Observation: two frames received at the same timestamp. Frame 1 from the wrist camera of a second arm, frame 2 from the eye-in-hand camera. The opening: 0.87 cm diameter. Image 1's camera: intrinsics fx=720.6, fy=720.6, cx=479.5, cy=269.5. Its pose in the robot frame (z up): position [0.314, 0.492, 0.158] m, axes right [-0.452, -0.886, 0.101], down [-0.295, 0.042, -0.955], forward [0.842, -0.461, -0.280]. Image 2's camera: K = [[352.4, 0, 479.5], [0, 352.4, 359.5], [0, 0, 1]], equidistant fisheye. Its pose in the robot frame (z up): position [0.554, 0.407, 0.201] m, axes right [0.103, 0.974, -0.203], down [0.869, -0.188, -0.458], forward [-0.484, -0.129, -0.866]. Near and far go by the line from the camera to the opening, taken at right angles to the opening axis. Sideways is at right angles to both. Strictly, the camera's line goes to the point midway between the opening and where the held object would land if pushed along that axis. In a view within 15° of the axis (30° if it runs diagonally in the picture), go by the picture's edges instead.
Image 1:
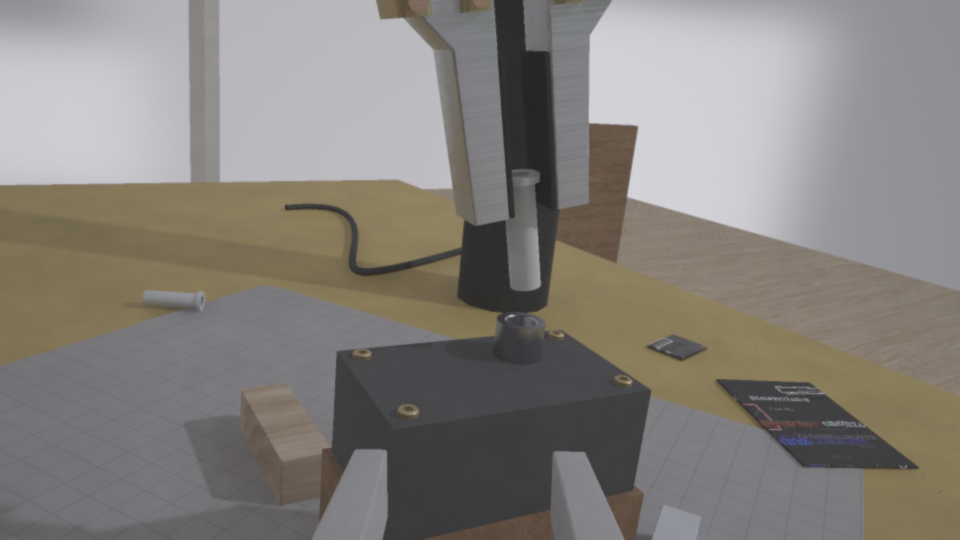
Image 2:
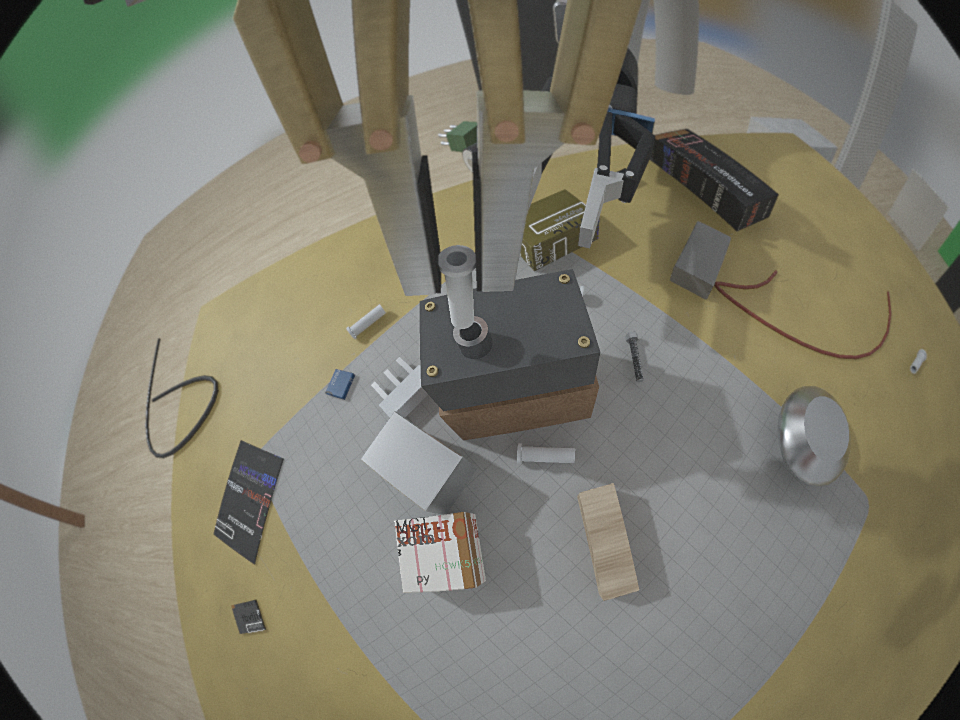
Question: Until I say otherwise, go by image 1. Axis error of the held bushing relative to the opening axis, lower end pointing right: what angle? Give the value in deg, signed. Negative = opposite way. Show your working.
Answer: Lower end at (525, 285)
30 mm back along its center line: (518, 181)
If it were straight, that would be at (538, 179)
The difference has a component of 19.4 px left
At about 3.73 px/mm, that's 19.4 / 3.73 = 5.2 mm
Its rear end leans asin(5.2 / 30) = 10° that way, so its lower end points right
Answer: 10

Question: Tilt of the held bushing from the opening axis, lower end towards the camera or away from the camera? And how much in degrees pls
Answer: 5° away

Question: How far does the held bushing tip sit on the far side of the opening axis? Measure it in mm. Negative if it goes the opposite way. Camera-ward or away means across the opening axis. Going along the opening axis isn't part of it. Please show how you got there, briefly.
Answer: Image 1: lower end at (525, 285), opening at (521, 320)
Image 2: lower end at (462, 319), opening at (470, 330)
Let g be the gap along the axis, d the offset away from image 1's camera, and s the offset to the right in image 1
s ≈ -0.1 mm
In image 1 it looks 9.9 mm out along the axis: 0.94 g + 0.34 d = 9.9
In image 2 it looks 5.0 mm out along the axis: 0.57 g - 0.56 d + 0.6 s = 5.0
Solving: g = 10.1 mm, d = 1.2 mm
Answer: 1.2
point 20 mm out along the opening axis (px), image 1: (529, 252)
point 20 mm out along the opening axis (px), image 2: (457, 300)
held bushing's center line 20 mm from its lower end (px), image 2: (459, 284)
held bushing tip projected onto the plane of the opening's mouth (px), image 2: (468, 333)
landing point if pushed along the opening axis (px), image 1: (521, 319)

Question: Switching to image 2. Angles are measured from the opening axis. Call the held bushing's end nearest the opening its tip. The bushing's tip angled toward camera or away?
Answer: away

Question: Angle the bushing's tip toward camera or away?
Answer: toward
